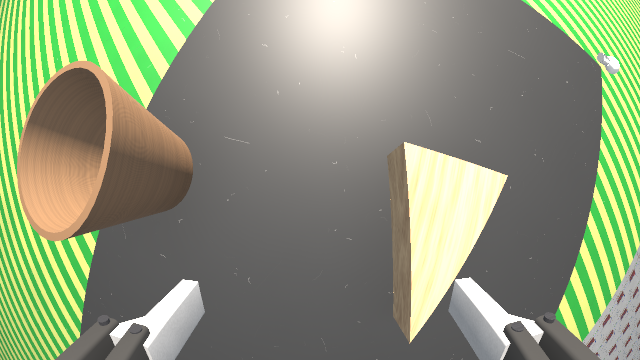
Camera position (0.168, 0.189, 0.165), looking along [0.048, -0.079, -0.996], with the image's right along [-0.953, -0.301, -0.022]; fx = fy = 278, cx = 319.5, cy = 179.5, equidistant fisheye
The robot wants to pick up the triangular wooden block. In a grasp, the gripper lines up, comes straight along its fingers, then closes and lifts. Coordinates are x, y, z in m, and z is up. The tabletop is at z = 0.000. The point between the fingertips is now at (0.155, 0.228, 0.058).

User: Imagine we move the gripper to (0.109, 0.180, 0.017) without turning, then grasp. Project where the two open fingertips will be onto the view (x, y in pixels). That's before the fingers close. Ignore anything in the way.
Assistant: (336, 222) and (506, 214)

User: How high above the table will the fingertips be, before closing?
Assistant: 0.017 m

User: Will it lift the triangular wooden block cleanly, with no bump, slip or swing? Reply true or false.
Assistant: true

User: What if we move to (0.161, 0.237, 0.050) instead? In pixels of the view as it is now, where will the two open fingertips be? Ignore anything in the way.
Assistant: (193, 305) and (426, 308)

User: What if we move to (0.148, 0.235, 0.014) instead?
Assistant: (241, 290) and (426, 288)
